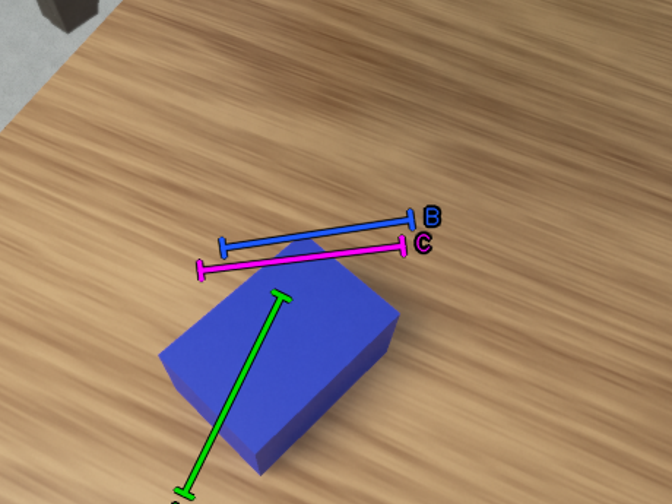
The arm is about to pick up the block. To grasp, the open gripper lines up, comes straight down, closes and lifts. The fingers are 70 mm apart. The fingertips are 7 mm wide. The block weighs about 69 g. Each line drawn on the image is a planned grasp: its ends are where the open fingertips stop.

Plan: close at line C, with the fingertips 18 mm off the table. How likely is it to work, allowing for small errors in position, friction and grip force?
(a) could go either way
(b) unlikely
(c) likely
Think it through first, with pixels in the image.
Open fingertips: (200, 270) and (402, 246)
Way in: clear.
The fingers overlap it by 12 mm from their tips.
They meet a corner or a slope.
That's too steep for friction to hold.
Answer: b
